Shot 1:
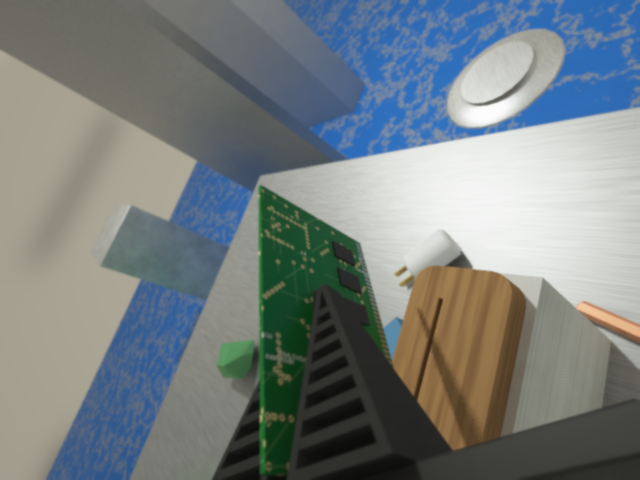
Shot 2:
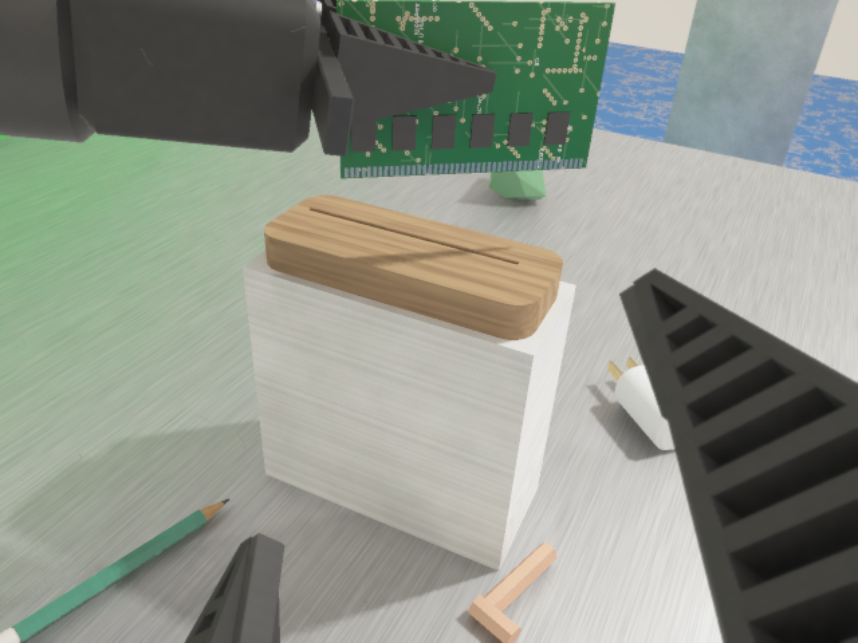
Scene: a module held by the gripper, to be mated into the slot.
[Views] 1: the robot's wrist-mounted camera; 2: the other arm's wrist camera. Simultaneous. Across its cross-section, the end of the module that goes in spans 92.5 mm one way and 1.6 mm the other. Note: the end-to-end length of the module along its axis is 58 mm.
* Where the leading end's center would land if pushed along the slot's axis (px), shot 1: (426, 349)
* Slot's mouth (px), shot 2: (407, 234)

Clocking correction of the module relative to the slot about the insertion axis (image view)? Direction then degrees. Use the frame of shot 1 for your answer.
CW 38 deg

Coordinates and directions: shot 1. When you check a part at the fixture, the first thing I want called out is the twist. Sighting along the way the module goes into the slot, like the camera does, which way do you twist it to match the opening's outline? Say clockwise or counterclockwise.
clockwise
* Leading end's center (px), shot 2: (467, 172)
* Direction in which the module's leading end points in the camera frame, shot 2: [-0.05, 0.83, 0.56]
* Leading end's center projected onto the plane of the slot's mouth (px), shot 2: (461, 247)
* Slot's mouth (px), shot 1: (413, 404)
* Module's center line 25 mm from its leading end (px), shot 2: (473, 104)
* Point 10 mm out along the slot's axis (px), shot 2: (408, 211)
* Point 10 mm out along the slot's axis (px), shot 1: (399, 401)

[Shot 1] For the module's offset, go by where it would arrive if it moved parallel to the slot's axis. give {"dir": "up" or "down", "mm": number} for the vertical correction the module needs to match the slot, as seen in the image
{"dir": "down", "mm": 23.0}

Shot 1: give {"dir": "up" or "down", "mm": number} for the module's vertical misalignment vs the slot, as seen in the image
{"dir": "up", "mm": 23.0}
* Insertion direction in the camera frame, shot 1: [0.72, 0.39, 0.57]
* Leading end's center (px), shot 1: (383, 333)
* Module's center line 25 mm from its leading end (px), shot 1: (338, 316)
